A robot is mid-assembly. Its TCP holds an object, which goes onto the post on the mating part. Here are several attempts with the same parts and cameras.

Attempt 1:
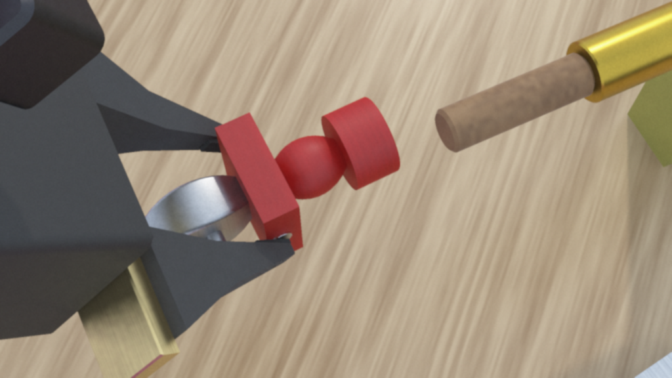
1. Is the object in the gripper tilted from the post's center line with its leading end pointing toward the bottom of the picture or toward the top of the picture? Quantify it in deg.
Up, 2 degrees
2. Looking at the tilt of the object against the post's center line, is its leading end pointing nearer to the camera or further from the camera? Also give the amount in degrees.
Nearer, 3 degrees

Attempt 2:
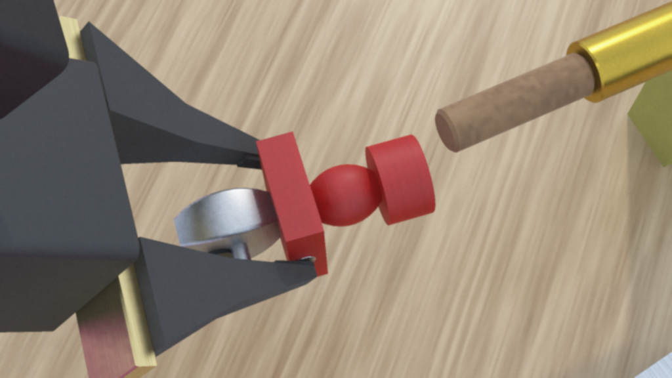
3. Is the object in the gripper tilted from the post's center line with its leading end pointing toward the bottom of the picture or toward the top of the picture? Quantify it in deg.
Down, 7 degrees
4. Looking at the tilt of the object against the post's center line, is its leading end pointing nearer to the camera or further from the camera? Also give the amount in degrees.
Nearer, 7 degrees
